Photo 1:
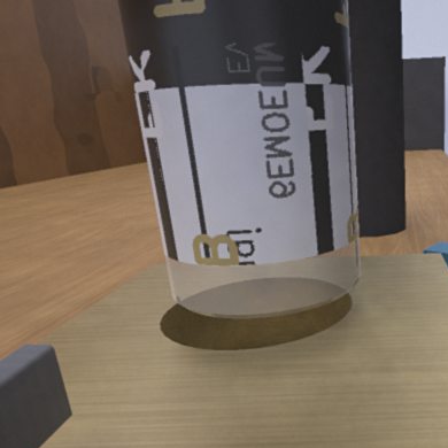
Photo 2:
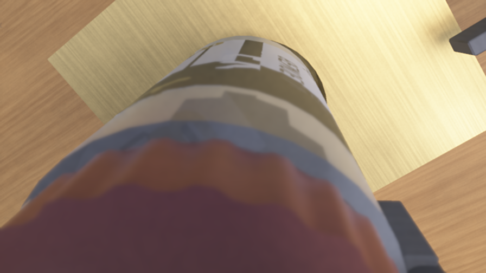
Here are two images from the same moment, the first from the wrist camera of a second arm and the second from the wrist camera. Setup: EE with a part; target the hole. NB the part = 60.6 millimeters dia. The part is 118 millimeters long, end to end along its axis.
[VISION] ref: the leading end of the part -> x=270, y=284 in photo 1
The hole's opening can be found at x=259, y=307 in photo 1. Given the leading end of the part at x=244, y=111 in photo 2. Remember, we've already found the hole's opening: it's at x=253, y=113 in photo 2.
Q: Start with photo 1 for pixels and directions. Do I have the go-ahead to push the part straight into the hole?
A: Not yet. Move the part 0.0043 m left. Then push it straight in.
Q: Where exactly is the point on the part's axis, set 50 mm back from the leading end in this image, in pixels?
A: x=252, y=126
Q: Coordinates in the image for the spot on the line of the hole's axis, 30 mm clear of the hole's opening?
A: x=248, y=219
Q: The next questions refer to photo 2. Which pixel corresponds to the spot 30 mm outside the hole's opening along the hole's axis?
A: x=249, y=138
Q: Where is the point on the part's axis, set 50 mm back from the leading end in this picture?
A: x=233, y=162
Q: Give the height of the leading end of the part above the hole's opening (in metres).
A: 0.0076 m
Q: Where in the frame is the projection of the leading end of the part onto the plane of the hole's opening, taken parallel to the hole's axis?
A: x=245, y=106
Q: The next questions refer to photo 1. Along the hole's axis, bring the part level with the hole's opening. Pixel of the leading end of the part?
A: x=272, y=305
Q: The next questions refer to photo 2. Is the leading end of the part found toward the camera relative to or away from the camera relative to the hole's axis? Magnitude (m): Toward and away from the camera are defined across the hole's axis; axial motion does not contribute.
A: toward, 0.0023 m
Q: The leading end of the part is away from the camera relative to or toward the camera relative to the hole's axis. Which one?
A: toward
